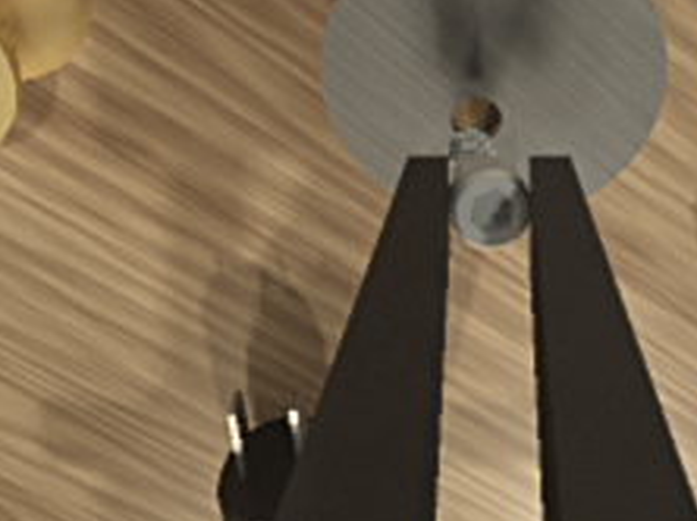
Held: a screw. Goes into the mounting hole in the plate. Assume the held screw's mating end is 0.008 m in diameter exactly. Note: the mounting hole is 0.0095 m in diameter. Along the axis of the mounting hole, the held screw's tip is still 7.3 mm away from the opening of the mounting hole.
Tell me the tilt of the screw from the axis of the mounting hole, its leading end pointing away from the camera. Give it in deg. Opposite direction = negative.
14
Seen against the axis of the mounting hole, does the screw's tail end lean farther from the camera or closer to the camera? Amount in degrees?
14° closer
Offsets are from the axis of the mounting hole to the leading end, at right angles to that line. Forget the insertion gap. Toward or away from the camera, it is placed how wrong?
Too far away from the camera
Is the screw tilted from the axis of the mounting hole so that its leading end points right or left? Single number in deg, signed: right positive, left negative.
-8
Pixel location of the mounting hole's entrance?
(476, 119)
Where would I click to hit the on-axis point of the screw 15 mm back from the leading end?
(480, 180)
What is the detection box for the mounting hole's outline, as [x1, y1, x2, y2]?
[450, 97, 502, 142]
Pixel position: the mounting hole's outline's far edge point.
(475, 142)
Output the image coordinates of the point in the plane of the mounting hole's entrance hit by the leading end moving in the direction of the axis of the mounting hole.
(470, 127)
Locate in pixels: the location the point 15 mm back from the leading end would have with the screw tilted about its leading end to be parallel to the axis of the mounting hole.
(467, 200)
